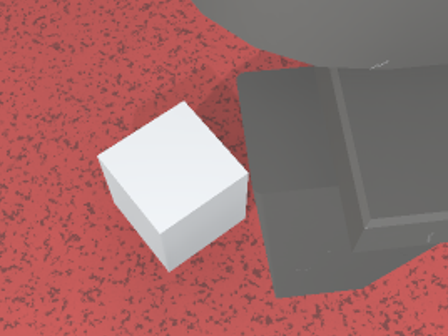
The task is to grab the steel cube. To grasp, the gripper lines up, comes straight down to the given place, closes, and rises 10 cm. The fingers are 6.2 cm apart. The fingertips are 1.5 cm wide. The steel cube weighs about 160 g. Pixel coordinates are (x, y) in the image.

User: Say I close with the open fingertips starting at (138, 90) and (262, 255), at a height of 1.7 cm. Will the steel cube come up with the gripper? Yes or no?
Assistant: Yes
